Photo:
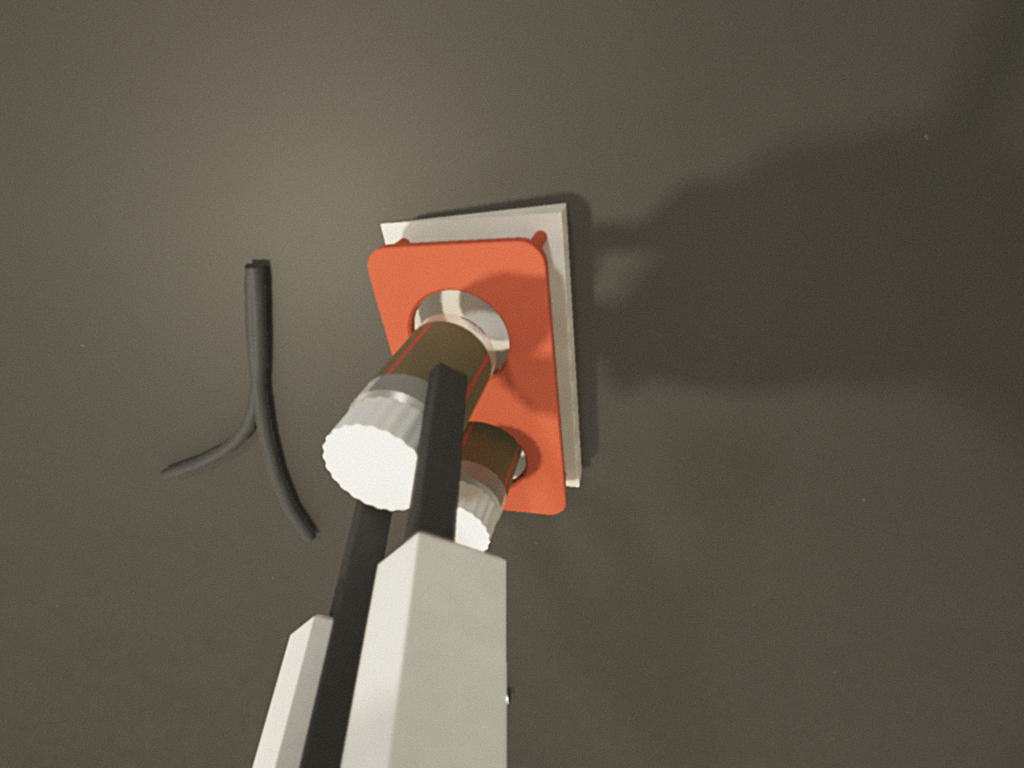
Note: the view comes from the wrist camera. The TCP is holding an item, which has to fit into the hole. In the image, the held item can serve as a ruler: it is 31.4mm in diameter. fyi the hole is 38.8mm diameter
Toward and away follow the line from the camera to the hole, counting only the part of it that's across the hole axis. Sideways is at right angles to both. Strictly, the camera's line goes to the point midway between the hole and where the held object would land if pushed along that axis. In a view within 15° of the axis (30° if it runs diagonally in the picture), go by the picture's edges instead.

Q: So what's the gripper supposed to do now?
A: It's lined up and straight, so guide it straight in.
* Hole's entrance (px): (458, 339)
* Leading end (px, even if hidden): (455, 350)
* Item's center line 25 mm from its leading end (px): (430, 388)
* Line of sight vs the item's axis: 36 degrees
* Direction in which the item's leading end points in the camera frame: [0.24, -0.55, 0.80]

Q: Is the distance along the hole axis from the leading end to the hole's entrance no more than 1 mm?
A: No
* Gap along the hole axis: 7 mm
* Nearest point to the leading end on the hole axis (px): (452, 348)
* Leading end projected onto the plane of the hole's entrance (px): (461, 341)
